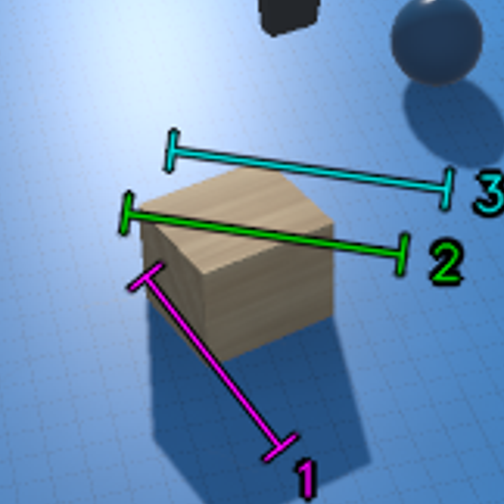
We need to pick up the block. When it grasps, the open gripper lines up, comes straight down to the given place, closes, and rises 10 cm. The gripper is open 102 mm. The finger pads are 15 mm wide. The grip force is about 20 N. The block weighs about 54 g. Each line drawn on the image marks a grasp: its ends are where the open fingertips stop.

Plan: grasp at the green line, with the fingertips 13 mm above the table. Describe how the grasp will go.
It slips out as the fingers close.
